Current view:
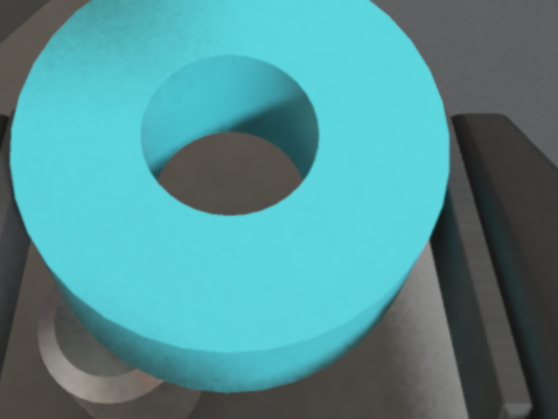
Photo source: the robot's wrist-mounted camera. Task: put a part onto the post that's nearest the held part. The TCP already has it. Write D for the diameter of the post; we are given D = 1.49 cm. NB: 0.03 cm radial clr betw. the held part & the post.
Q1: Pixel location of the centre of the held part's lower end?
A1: (229, 200)
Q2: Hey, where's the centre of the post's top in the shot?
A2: (110, 319)
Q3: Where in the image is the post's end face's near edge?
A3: (124, 374)
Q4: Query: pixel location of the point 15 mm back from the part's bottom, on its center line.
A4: (229, 135)
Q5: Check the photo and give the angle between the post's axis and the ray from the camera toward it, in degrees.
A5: 17°
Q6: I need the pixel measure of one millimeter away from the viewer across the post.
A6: 10.2
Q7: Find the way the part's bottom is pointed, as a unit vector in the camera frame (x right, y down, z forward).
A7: [0.00, 0.48, 0.88]
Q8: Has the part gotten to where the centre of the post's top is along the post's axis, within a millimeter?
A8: yes
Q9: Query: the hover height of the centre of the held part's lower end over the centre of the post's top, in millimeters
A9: 0.9 mm
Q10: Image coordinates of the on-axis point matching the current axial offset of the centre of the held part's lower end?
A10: (108, 317)
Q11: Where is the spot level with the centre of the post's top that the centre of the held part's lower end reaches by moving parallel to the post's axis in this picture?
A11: (230, 204)
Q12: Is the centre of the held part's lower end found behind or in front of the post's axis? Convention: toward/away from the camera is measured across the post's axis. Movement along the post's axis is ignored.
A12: behind
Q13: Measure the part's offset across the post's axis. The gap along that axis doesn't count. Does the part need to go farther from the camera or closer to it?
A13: Closer to the camera, by 7.5 mm.
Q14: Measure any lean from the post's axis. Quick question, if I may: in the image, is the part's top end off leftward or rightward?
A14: It is off 2° rightward.
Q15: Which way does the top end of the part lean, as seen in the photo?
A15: Right
